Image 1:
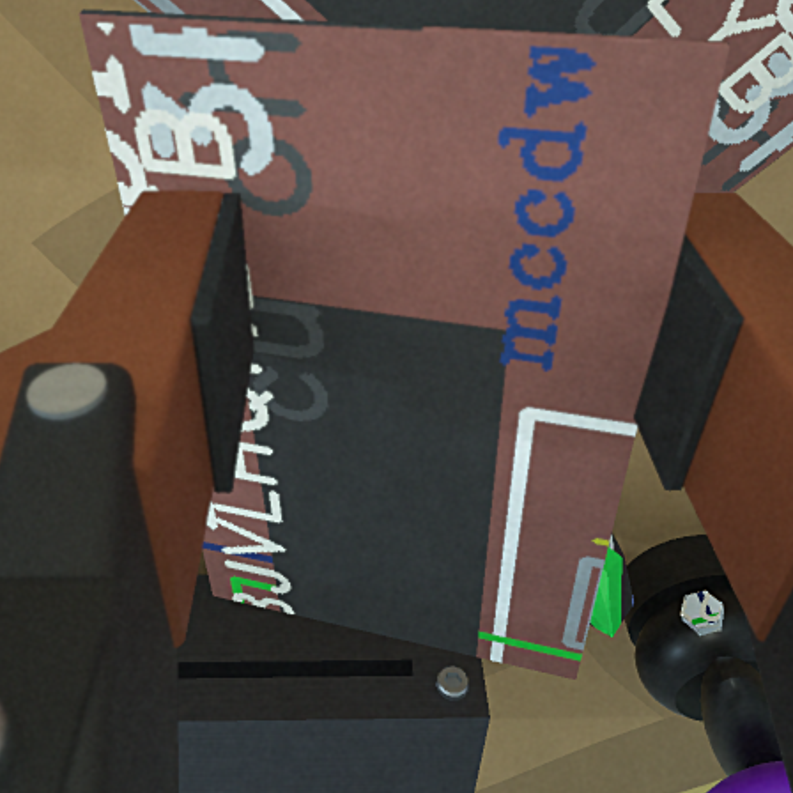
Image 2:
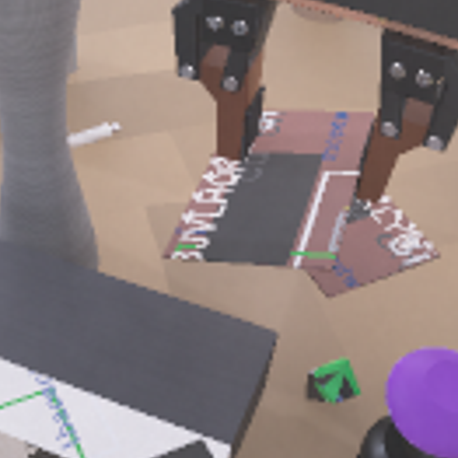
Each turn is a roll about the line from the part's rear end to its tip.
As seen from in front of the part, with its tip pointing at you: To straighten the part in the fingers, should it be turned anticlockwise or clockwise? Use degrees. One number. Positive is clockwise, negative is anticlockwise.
16
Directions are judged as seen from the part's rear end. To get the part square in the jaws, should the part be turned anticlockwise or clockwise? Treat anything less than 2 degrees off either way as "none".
anticlockwise
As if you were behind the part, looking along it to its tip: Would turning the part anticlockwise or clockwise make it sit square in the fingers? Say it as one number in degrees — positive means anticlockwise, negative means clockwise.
16
